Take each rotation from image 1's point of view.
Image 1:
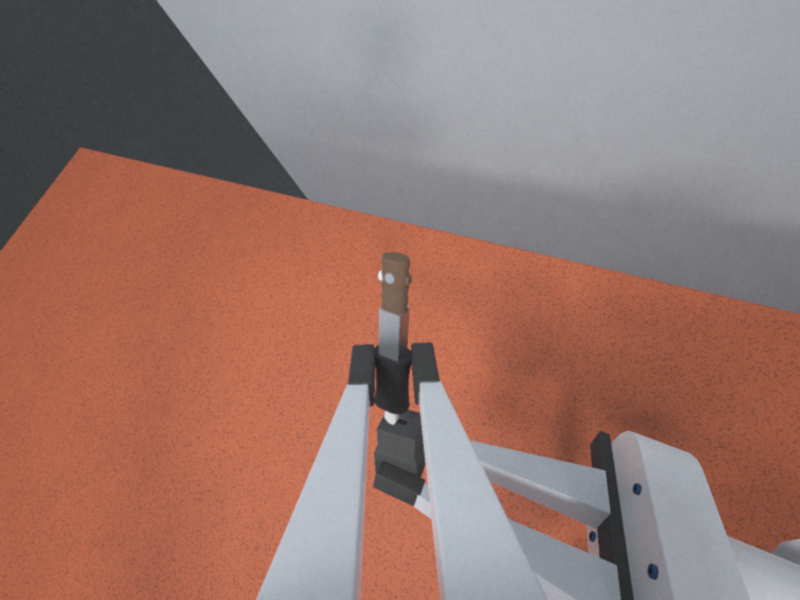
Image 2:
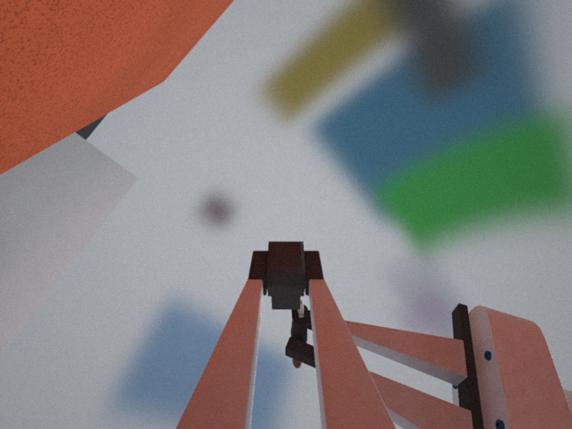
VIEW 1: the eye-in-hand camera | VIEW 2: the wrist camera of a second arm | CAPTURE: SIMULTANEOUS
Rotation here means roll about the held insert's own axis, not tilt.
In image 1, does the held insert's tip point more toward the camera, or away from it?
away
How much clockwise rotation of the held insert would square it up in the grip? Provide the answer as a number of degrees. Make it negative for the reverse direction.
-31
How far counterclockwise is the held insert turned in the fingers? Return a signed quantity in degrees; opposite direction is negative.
-31
